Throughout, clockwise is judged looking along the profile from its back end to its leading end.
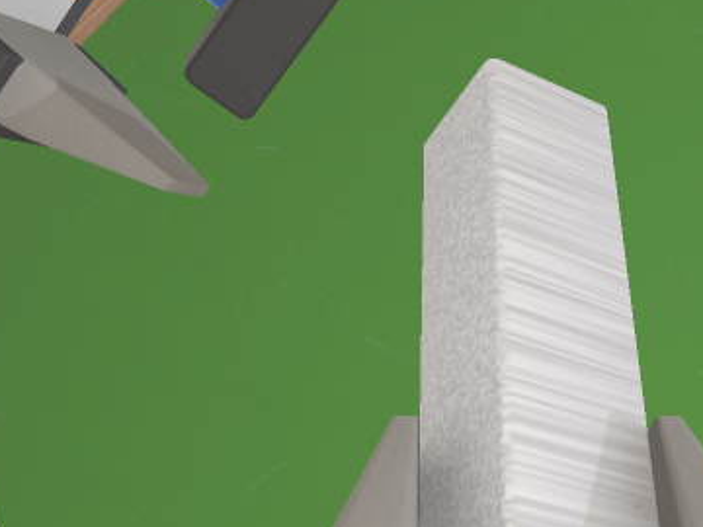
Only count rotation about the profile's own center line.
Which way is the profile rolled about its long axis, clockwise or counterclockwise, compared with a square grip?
clockwise
